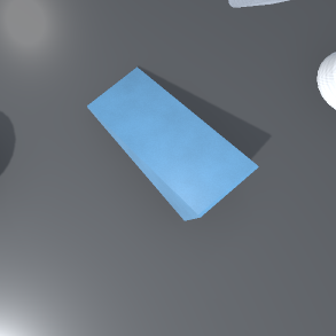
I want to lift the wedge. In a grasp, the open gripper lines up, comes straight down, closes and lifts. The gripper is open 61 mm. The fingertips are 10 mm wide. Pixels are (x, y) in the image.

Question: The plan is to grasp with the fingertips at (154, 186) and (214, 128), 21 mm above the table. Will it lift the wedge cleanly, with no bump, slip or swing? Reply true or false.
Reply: true
